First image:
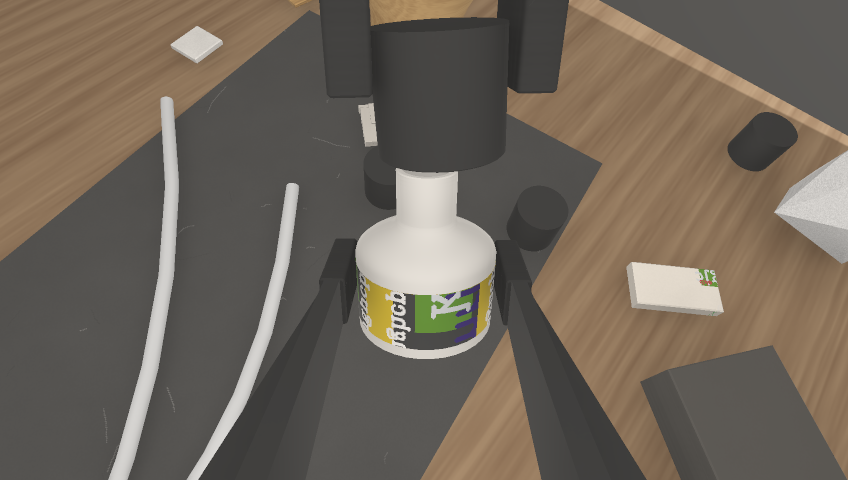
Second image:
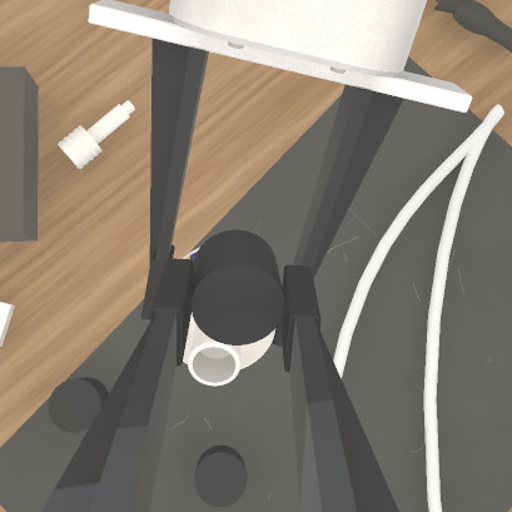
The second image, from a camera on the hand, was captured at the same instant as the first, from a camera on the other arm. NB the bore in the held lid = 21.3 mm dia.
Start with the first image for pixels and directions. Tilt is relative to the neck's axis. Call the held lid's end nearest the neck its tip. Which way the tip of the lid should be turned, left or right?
It should be turned to the left.

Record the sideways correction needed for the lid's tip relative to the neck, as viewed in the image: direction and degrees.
Left, 3.5°

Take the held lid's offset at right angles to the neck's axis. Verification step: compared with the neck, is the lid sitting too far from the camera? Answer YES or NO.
NO

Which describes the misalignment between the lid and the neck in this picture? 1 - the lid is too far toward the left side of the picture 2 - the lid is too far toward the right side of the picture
2

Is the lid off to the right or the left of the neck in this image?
The right

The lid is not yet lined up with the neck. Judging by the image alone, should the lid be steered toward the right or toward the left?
Toward the left
